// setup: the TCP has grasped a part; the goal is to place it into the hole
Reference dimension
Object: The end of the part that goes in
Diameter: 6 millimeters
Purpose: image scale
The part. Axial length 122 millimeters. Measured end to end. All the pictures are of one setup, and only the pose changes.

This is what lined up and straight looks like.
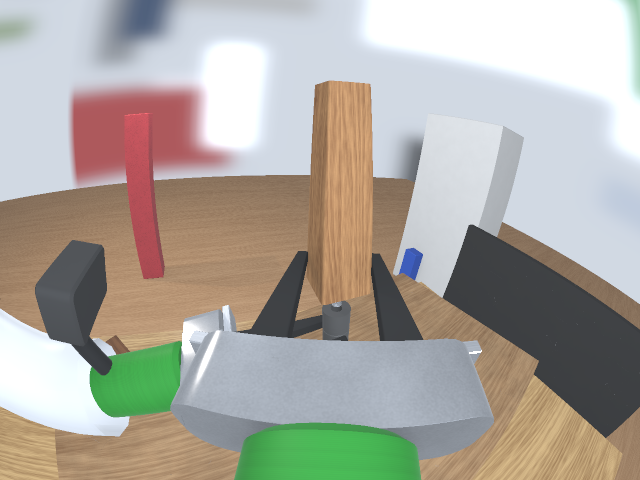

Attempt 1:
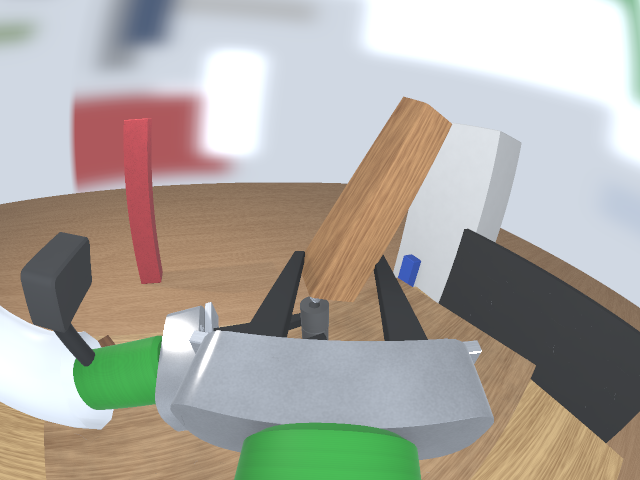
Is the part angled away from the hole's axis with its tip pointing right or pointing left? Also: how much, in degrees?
left, 26 degrees
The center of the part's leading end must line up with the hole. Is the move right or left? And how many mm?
left, 0.2 mm
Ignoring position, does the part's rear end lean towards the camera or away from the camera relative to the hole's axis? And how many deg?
towards, 4 degrees
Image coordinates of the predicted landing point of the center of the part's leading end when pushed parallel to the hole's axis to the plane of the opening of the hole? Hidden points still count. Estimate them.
[314, 303]

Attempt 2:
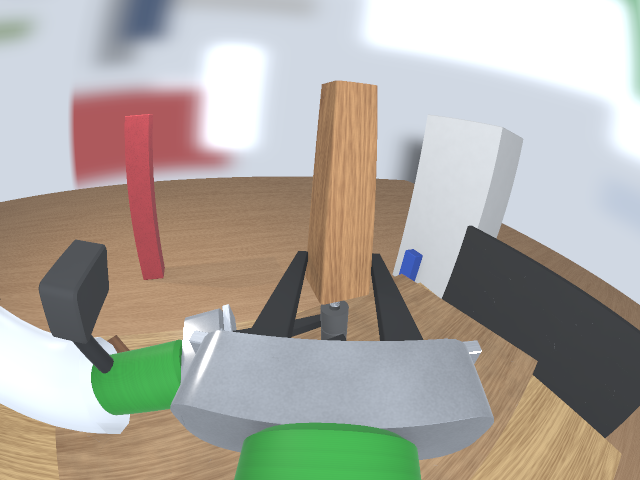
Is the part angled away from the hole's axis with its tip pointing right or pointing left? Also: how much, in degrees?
left, 2 degrees
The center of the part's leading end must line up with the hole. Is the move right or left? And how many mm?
0.0 mm
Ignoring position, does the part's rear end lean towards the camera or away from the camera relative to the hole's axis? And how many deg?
0 degrees
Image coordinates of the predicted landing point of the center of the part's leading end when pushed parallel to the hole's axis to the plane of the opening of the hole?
[334, 309]

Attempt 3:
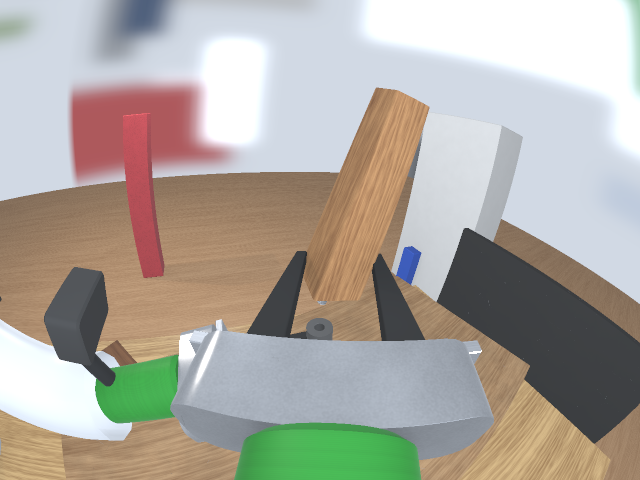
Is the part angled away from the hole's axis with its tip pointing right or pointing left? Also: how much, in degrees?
left, 18 degrees
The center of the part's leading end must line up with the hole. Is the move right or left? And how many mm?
left, 1.5 mm
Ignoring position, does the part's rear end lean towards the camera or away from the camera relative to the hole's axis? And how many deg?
towards, 1 degree
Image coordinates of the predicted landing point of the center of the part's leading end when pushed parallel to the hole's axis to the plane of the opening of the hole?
[321, 327]

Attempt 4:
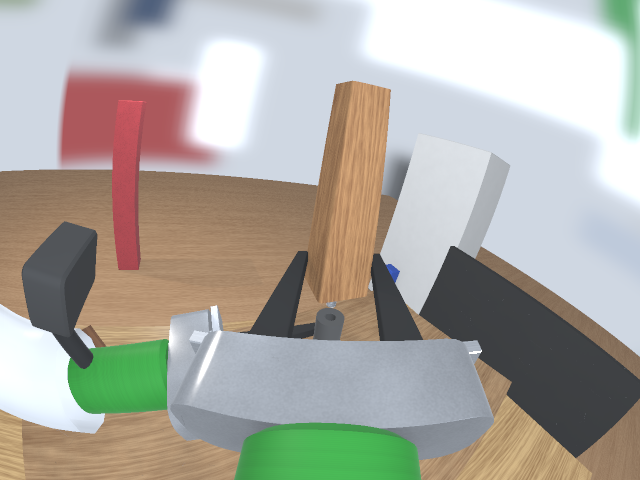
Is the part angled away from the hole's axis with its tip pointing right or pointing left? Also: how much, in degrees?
right, 1 degree
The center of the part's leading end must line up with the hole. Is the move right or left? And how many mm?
right, 0.9 mm
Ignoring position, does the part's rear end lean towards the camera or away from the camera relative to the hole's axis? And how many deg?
towards, 1 degree
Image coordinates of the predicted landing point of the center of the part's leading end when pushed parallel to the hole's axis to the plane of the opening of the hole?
[329, 315]

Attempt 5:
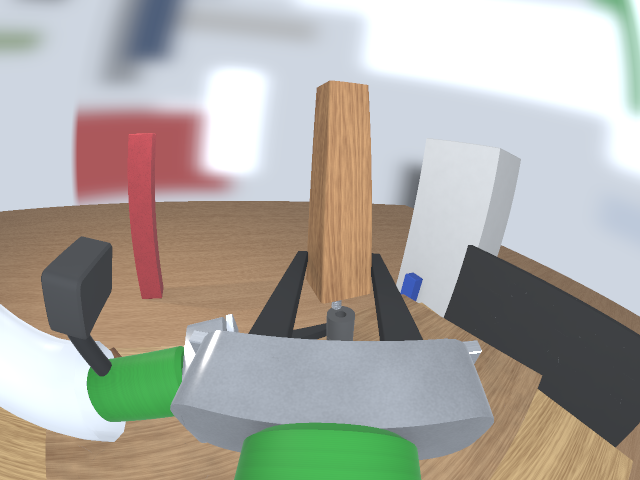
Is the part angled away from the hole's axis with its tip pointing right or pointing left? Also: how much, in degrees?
0 degrees
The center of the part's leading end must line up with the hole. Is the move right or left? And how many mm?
right, 3.0 mm
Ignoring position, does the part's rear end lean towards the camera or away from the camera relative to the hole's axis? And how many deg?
0 degrees
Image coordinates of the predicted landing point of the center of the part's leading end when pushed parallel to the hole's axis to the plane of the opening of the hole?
[336, 316]

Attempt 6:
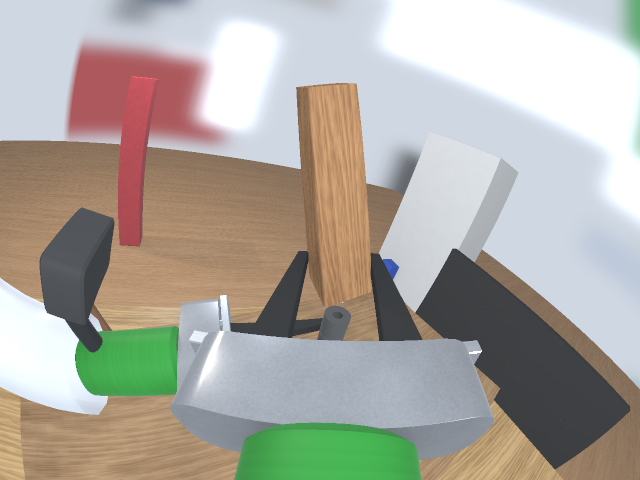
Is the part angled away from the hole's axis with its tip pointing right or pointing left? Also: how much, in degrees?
right, 13 degrees
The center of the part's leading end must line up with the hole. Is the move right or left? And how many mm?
right, 1.1 mm
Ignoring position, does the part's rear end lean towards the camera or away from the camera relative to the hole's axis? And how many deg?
towards, 12 degrees
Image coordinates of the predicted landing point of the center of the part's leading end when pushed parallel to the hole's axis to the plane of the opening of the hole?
[336, 313]

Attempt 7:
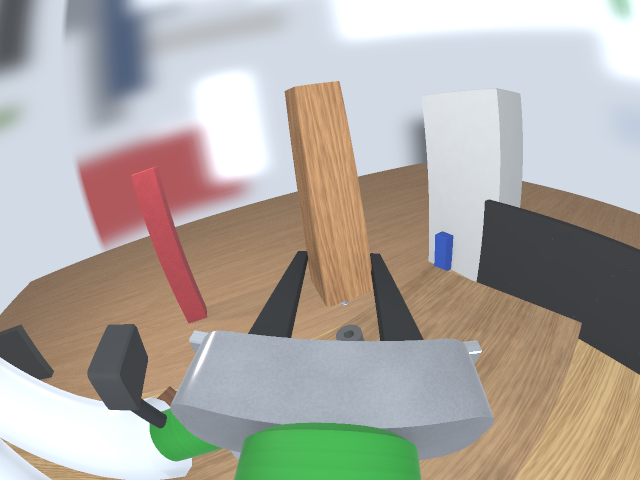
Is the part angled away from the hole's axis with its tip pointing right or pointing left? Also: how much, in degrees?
left, 6 degrees
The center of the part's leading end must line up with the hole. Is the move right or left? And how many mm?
left, 3.2 mm
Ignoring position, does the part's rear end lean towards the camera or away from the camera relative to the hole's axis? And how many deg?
towards, 5 degrees
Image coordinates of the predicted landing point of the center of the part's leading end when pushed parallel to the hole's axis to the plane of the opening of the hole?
[352, 330]
